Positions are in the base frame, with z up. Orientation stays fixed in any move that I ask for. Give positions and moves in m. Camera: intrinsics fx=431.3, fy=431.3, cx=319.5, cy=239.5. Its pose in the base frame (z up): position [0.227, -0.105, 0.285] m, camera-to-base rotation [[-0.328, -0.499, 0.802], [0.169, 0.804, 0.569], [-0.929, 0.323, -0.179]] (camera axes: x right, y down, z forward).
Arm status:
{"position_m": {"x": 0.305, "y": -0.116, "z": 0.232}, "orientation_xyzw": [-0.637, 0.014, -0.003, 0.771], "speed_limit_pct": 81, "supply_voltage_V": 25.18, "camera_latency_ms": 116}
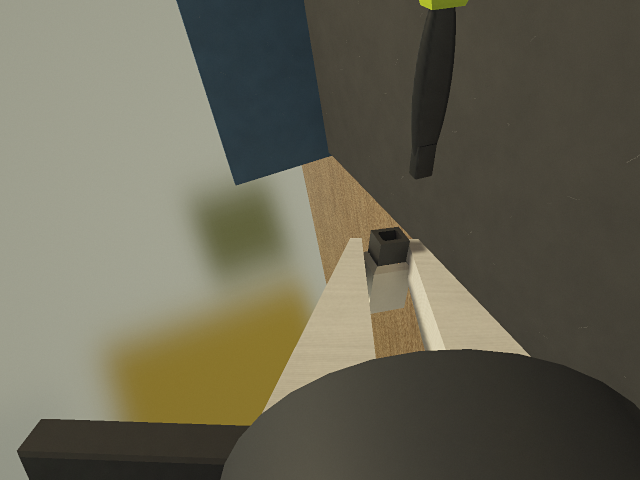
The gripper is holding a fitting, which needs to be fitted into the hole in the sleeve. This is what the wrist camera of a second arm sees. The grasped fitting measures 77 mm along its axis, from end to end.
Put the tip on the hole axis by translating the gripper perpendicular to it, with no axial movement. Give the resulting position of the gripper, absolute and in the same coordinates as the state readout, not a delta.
{"x": 0.302, "y": -0.117, "z": 0.240}
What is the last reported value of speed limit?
81%
